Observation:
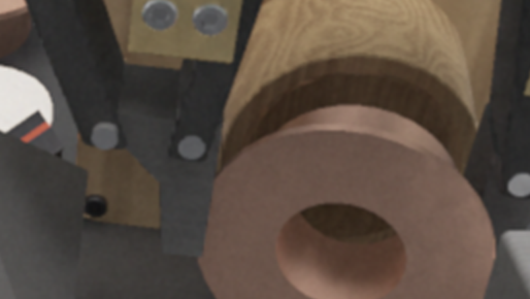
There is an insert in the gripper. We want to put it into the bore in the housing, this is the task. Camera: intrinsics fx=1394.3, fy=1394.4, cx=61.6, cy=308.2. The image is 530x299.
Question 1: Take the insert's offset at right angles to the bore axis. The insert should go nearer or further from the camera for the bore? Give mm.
Further, 3.8 mm.
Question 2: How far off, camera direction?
3.8 mm too close to the camera.
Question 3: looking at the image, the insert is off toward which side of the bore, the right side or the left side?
the right side
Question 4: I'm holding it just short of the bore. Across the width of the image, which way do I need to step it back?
To the left.
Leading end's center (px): [354, 195]
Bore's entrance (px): [348, 165]
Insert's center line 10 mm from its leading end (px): [347, 226]
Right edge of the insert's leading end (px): [462, 197]
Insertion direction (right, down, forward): [0.11, -0.67, 0.74]
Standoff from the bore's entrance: 15.0 mm
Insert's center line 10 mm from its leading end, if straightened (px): [357, 227]
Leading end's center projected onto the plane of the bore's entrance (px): [351, 149]
